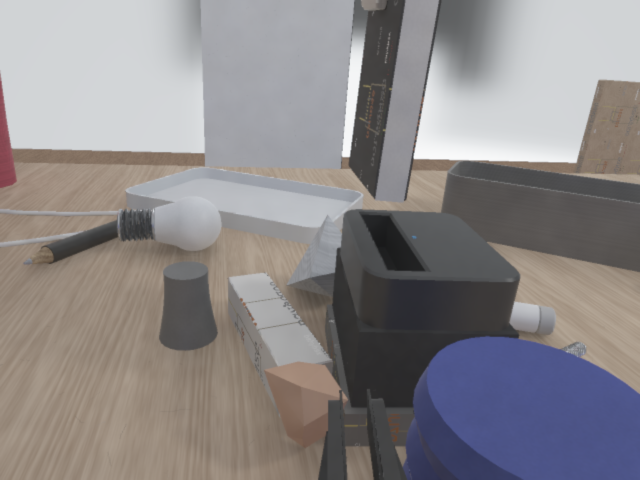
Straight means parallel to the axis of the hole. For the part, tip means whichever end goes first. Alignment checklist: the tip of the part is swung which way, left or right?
left

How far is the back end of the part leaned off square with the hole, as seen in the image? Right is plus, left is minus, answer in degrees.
2°

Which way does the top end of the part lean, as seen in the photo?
Right

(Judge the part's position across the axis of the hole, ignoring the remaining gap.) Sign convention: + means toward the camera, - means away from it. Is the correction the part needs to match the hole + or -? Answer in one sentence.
The correction is +.

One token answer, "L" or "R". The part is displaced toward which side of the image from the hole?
L

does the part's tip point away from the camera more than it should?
no
